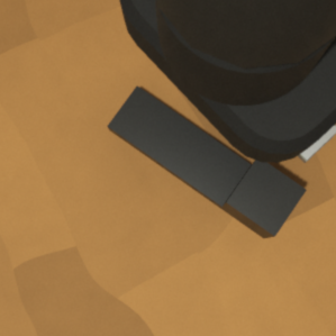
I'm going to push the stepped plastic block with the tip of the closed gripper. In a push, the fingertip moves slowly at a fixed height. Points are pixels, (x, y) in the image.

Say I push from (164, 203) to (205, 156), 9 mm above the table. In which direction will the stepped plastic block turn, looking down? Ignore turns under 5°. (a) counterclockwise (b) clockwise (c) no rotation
b
